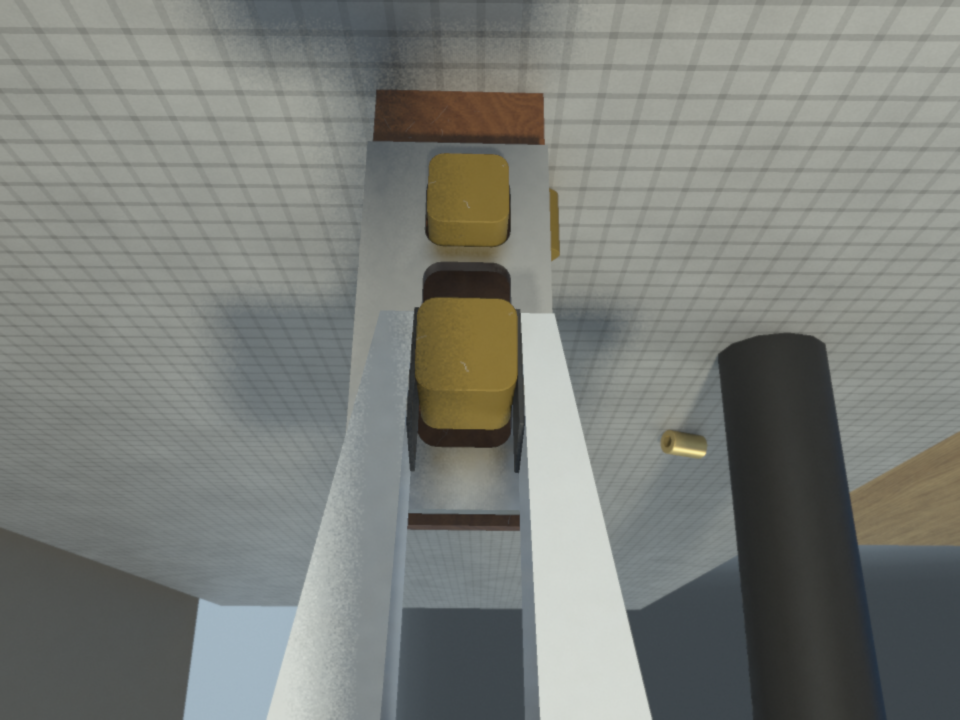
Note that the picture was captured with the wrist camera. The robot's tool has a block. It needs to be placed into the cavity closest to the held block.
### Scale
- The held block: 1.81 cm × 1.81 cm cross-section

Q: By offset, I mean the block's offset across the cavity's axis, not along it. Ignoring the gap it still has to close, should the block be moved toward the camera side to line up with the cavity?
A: Yes
